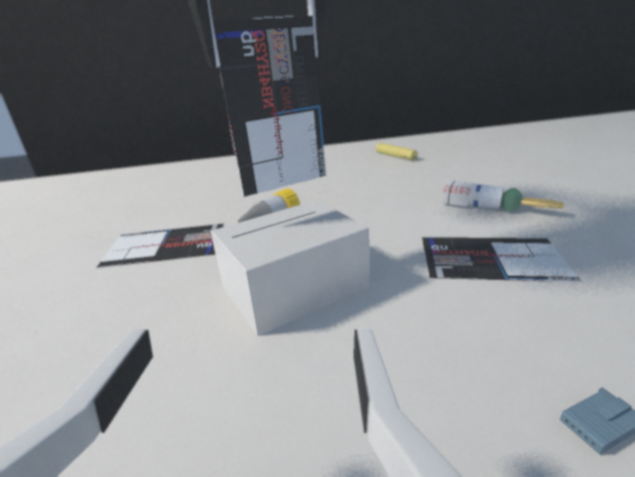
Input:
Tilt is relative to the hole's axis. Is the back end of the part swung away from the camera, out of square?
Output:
Yes

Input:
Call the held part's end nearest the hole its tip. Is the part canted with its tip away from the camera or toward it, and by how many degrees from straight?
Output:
Tip toward the camera, 2°

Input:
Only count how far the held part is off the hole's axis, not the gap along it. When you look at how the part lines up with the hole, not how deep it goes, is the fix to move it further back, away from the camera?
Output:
No

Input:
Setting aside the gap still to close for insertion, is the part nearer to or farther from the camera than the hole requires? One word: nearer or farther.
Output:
farther

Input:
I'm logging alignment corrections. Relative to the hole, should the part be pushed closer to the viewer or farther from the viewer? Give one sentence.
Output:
It should be pushed closer to the viewer.

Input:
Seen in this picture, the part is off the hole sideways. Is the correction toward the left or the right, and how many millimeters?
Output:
Toward the left, 8.8 mm

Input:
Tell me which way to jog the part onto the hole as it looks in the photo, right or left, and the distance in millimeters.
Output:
Left, 8.8 millimeters
